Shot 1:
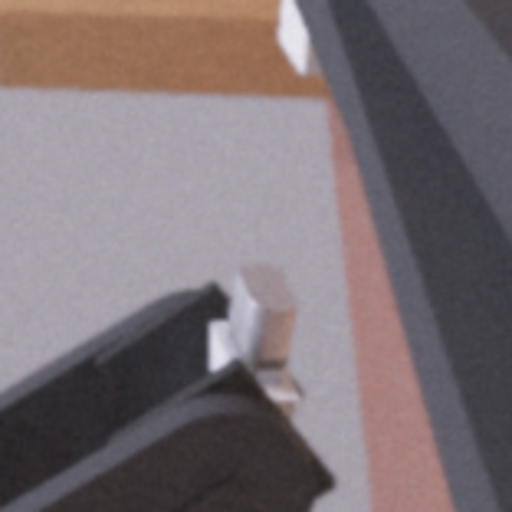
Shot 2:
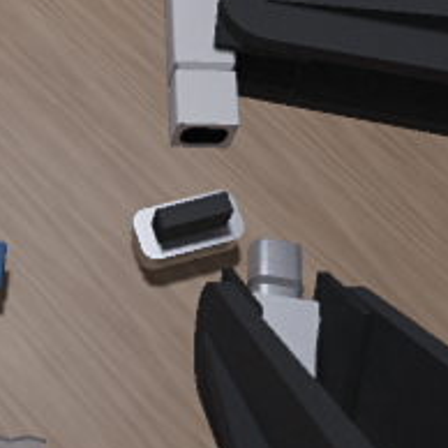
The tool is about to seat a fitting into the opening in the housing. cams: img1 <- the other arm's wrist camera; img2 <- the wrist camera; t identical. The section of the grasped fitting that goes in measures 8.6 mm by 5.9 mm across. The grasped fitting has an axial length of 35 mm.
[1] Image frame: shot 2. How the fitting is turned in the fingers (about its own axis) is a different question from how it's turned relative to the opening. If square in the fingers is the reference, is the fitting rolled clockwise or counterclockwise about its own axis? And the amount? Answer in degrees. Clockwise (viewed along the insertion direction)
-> clockwise, 6 degrees
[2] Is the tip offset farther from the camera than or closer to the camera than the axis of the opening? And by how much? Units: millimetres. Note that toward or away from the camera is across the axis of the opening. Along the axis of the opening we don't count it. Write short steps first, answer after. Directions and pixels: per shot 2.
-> Shot 2: tip at (274, 247), opening at (203, 136)
Shot 1: tip at (266, 286), opening at (326, 56)
Let g be the gap along the axis, d the offset away from shot 2's camera, and s the offset to the right in shot 2
s ≈ 10.9 mm
In shot 2 it looks 19.7 mm out along the axis: 0.87 g + 0.5 d - 0.02 s = 19.7
In shot 1 it looks -4.3 mm across the axis (right is positive): 1.0 d + 0.01 s = -4.3
Solving: g = 25.4 mm, d = -4.4 mm
Final answer: closer, 4.4 mm
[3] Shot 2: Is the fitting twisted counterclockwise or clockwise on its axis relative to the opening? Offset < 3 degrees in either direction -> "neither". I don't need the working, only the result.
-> clockwise
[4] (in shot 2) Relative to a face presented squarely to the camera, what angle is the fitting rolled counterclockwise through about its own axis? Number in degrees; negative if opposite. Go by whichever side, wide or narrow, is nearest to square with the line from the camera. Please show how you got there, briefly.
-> Across its tip, its midline runs from (251, 243) to (297, 251)
Square to the camera, that would run from (249, 247) to (299, 247)
So it's rolled about 22° clockwise
Final answer: -22
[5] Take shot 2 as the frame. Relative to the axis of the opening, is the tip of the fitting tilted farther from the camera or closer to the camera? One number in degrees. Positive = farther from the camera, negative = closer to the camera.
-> 4
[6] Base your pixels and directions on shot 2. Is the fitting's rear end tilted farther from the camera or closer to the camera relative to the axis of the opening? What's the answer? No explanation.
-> closer
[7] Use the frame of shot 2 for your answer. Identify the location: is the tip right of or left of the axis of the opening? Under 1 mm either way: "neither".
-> right
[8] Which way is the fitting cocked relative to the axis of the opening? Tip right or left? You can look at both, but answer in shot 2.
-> right
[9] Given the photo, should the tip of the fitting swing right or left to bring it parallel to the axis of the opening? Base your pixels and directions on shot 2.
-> left
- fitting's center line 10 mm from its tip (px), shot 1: (255, 355)
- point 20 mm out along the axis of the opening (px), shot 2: (208, 233)
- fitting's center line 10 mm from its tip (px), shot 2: (274, 301)
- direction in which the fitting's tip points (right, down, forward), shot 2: [0.12, -0.91, 0.40]
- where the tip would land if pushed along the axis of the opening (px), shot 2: (263, 117)
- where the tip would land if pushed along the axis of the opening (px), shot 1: (283, 85)
